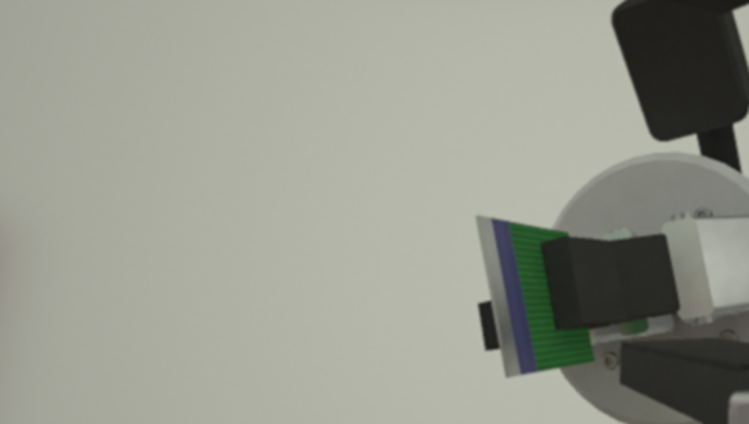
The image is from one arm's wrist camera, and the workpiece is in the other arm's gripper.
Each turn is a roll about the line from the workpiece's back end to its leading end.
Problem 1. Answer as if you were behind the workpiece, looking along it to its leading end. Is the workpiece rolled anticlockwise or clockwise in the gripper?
Clockwise
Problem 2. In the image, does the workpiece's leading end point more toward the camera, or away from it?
Toward
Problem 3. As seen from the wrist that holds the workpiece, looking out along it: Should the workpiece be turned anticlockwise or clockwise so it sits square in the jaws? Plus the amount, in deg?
Anticlockwise, 2°
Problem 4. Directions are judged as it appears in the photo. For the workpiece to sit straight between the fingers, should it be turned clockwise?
Yes
